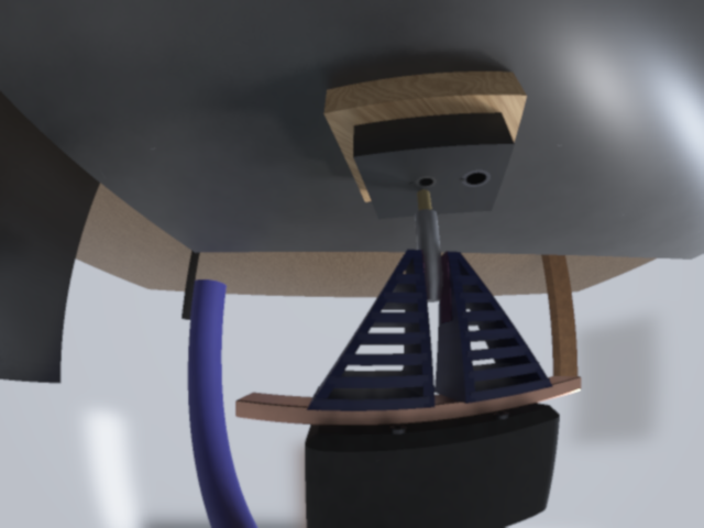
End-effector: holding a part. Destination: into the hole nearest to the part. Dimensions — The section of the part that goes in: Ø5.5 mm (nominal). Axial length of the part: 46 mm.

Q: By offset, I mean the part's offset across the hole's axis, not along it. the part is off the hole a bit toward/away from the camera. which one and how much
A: away, 5.0 mm

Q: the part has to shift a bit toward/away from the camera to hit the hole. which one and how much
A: toward, 5.0 mm

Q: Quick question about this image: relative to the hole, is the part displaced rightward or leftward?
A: It's displaced leftward.

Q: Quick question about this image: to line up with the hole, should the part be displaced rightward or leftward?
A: It should be displaced rightward.

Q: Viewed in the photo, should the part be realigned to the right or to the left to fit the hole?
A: Right
